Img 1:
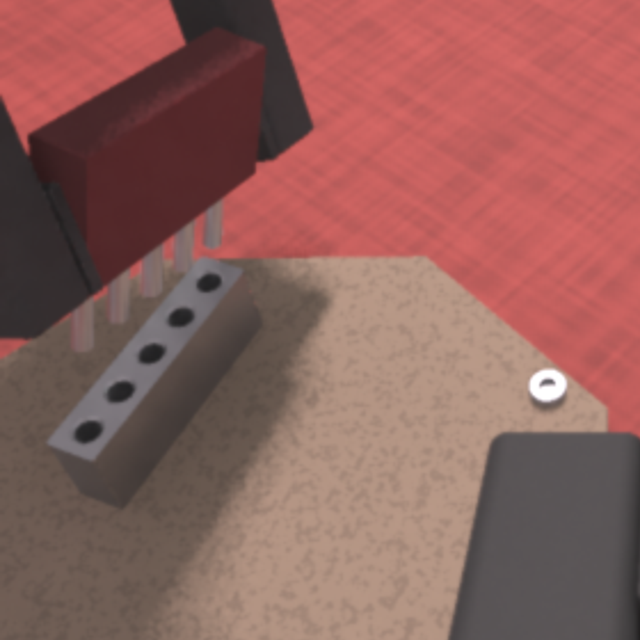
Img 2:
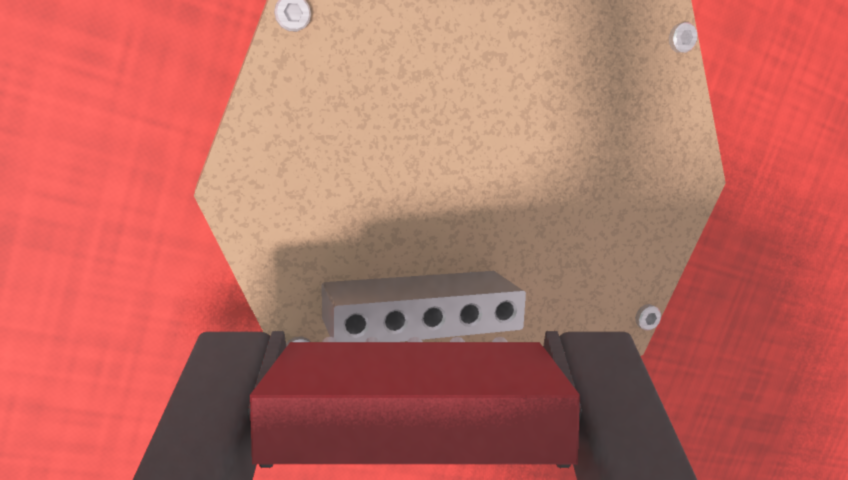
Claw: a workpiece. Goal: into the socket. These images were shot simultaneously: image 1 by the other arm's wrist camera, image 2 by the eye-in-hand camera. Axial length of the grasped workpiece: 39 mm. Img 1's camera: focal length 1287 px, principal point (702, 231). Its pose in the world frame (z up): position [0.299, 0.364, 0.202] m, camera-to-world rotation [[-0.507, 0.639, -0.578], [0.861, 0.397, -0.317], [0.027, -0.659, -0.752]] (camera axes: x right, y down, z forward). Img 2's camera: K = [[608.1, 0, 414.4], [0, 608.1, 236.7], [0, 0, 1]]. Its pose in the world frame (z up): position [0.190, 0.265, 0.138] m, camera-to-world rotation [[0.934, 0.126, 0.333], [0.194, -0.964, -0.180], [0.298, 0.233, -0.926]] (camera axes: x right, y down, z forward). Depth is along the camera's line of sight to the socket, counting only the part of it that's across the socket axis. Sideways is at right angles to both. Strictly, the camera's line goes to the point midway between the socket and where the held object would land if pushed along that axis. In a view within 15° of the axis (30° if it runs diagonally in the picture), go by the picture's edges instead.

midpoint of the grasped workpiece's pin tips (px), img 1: (151, 291)
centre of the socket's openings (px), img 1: (150, 351)
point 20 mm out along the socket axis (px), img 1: (111, 274)
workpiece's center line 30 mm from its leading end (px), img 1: (155, 136)
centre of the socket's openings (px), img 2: (433, 318)
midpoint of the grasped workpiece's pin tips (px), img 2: (414, 345)
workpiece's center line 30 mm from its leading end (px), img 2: (414, 404)
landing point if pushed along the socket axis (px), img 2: (403, 329)
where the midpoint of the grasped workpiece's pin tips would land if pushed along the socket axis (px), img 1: (164, 319)

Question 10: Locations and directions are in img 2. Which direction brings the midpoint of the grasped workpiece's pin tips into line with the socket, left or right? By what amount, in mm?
right, 6.4 mm

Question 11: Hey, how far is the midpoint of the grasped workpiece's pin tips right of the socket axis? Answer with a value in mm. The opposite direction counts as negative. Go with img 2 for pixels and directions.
-6.4

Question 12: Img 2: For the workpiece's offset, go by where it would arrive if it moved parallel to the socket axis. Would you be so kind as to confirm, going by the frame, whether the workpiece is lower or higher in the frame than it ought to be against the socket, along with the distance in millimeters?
Lower, 1.7 mm

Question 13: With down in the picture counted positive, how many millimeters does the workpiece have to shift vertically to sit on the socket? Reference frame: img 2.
-1.7 mm

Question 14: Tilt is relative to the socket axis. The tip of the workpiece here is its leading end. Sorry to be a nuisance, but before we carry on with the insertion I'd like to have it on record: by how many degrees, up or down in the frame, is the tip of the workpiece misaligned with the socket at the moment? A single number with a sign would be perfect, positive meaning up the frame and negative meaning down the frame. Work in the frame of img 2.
-9°

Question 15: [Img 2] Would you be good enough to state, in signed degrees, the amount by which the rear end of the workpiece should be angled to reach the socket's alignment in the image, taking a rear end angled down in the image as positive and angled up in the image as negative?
+9°

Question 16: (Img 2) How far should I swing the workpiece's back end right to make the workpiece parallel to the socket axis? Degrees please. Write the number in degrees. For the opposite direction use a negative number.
+17

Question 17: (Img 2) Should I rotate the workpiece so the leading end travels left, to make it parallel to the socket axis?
yes

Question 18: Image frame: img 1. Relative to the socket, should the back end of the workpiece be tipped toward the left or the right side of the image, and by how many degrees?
Toward the left side, 19 degrees

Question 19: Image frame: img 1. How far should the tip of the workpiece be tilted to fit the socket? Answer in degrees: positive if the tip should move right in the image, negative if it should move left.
+19°

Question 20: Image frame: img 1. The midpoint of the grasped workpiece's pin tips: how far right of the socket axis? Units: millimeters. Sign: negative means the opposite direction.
+4.1
